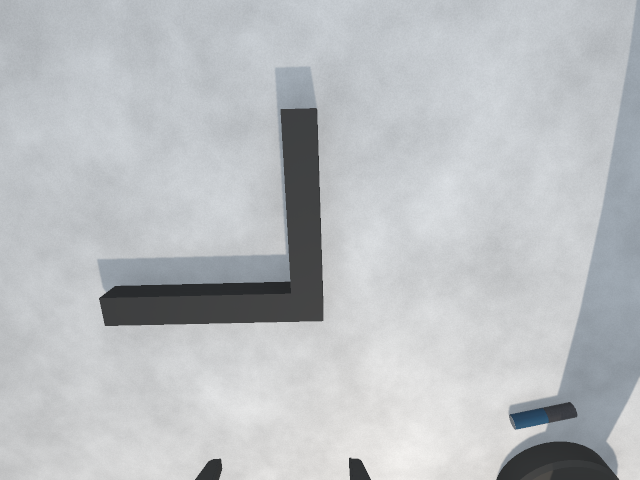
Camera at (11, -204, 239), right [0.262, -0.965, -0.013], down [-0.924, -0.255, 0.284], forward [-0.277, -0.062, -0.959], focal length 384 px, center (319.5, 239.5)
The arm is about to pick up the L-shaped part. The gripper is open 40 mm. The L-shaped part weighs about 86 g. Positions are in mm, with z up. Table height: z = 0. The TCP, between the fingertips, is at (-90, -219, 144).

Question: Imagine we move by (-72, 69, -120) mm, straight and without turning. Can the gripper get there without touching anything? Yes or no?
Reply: Yes

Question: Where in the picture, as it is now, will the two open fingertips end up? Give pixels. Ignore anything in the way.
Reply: (145, 370) and (205, 369)
